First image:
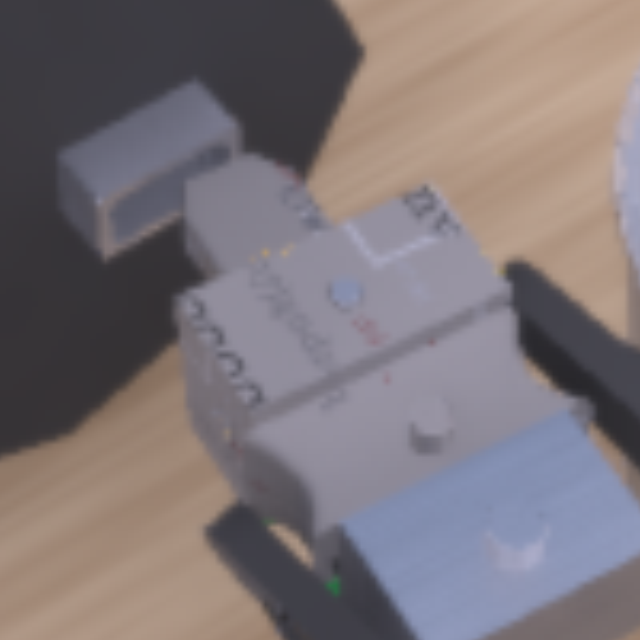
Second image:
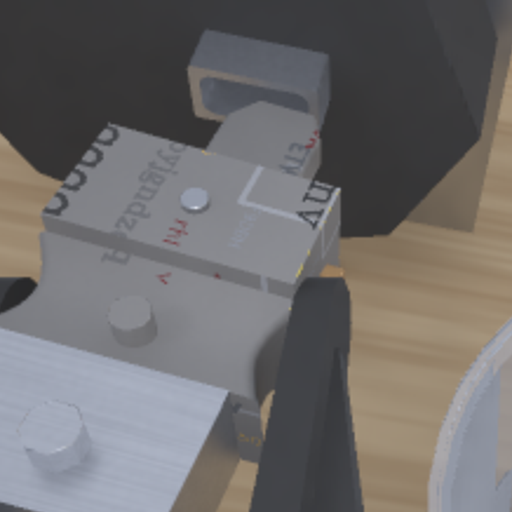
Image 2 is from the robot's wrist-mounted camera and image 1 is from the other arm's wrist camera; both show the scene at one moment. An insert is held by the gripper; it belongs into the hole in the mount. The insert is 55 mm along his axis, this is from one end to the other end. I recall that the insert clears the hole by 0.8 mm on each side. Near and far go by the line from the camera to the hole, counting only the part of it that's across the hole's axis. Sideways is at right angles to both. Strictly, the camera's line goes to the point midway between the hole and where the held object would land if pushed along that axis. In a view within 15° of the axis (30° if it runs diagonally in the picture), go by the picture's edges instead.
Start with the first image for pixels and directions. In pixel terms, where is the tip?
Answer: (218, 178)

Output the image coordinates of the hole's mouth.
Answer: (170, 192)

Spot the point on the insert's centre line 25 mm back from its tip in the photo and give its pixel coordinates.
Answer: (355, 373)

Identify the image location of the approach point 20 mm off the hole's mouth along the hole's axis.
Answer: (302, 342)

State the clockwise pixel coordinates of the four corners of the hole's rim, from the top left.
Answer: (109, 204), (229, 137), (228, 181), (112, 247)

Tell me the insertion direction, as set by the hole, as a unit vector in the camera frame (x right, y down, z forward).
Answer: [-0.63, -0.69, 0.36]

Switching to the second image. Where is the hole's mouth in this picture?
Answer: (255, 104)

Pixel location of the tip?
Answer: (287, 117)

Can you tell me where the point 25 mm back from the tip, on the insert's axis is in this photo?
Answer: (198, 271)

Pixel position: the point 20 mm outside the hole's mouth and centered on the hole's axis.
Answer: (207, 233)

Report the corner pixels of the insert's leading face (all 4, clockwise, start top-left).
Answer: (257, 99), (316, 116), (316, 135), (259, 118)

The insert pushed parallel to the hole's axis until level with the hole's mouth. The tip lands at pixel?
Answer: (290, 109)

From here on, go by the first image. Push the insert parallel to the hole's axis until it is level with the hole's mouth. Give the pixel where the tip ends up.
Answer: (209, 168)

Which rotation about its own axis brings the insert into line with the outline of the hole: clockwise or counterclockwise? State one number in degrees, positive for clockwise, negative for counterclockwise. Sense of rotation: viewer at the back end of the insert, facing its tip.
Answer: 1

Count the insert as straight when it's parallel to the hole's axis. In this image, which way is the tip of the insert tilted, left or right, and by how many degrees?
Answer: Right, 5 degrees

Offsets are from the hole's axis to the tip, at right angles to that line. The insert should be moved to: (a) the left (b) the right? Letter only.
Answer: a

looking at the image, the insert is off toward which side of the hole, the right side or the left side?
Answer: the right side

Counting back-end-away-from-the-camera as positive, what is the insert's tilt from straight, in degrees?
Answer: -6 degrees

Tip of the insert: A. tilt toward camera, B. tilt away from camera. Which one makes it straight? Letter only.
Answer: A

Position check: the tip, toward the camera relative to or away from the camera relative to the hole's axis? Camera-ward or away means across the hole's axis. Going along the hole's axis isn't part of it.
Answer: away

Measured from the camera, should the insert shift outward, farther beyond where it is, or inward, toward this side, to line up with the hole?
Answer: Inward

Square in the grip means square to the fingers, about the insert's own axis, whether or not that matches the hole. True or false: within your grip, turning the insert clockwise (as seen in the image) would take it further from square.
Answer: True

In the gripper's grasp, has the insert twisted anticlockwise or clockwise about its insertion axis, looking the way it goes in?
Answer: Clockwise

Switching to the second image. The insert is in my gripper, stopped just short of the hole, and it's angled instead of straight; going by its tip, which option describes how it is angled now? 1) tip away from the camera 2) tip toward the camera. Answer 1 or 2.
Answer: 1

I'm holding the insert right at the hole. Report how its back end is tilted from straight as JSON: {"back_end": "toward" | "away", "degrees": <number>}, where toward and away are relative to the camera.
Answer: {"back_end": "toward", "degrees": 2}
